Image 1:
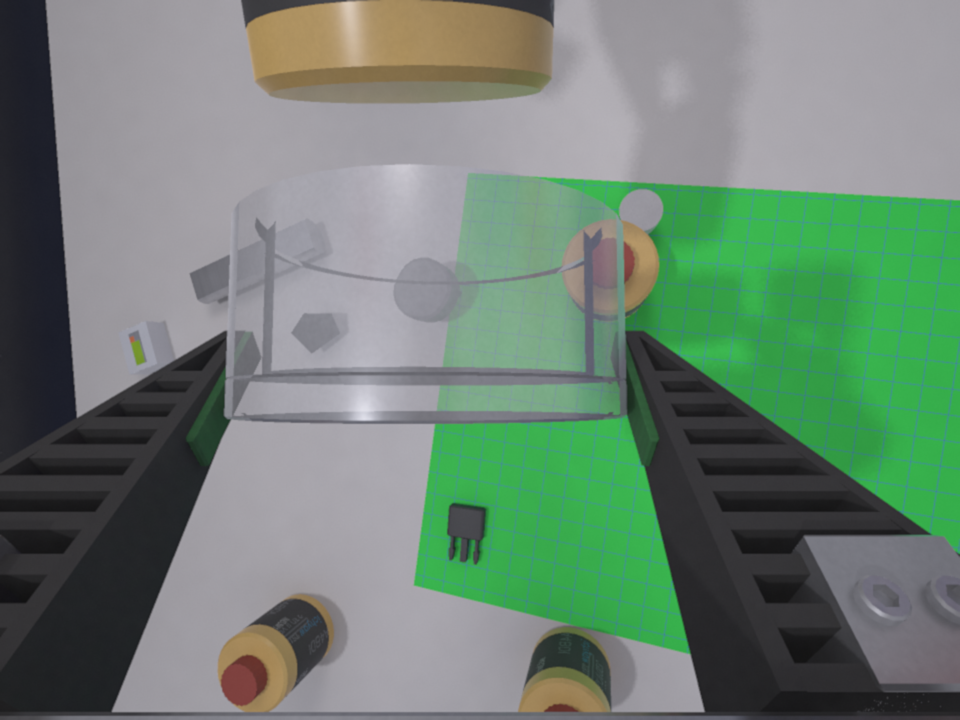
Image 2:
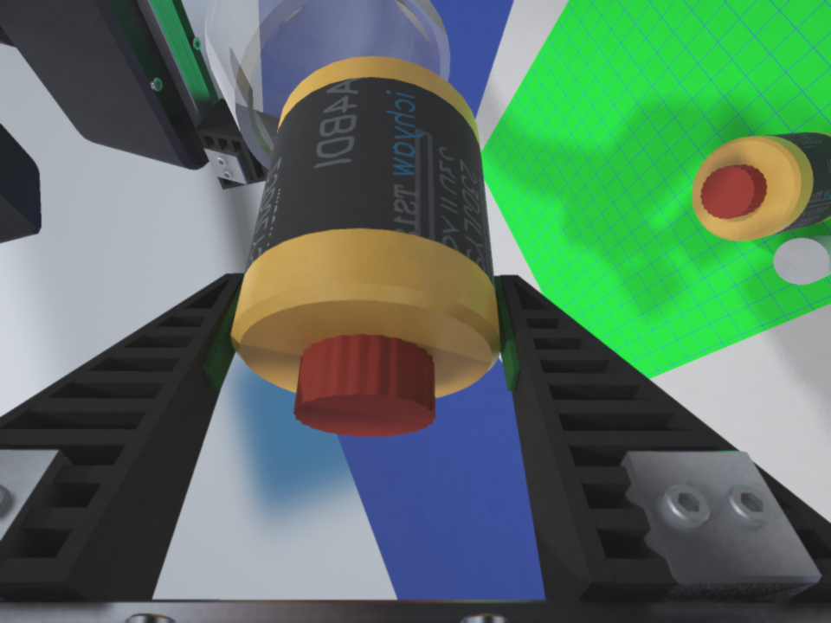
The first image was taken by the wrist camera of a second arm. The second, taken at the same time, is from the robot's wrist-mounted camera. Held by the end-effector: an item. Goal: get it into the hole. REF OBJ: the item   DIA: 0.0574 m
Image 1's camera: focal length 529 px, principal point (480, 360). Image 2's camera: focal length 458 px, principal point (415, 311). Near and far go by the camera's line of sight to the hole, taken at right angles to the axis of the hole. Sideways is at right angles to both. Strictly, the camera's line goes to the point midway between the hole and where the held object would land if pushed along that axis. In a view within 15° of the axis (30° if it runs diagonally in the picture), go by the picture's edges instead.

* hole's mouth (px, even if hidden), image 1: (433, 245)
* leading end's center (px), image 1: (408, 94)
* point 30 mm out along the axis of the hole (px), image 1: (434, 103)
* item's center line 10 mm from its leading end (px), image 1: (404, 37)
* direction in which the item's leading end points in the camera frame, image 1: [0.02, 0.92, 0.39]
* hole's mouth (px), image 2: (351, 99)
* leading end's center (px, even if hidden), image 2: (380, 148)
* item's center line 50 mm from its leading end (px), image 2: (372, 292)
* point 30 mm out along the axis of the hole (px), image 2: (389, 158)
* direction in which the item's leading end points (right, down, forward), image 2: [0.00, -0.86, 0.50]
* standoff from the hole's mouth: 30.1 mm
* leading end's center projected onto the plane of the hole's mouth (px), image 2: (341, 88)
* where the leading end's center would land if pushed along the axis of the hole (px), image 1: (407, 241)

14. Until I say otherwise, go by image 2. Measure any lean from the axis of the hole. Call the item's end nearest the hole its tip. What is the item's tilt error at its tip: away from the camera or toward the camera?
The tip is off by 12.9° away from the camera.

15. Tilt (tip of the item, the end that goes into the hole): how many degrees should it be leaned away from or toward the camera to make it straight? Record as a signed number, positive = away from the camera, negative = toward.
-12.9°

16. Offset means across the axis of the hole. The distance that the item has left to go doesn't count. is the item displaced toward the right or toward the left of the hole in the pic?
toward the left

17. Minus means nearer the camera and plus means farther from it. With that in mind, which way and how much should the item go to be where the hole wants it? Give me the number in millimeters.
+5.7 mm

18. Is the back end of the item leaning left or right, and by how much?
Left, 23.8°

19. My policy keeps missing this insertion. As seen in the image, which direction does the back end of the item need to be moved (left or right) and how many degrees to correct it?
Right, 23.8 degrees

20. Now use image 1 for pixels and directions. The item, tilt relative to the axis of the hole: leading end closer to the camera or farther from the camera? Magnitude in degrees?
farther, 26.6 degrees

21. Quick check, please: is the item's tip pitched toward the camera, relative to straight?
No

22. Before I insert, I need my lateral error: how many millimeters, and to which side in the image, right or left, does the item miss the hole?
5.3 mm, left

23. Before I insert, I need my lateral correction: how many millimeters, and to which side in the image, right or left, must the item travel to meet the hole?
5.3 mm, right
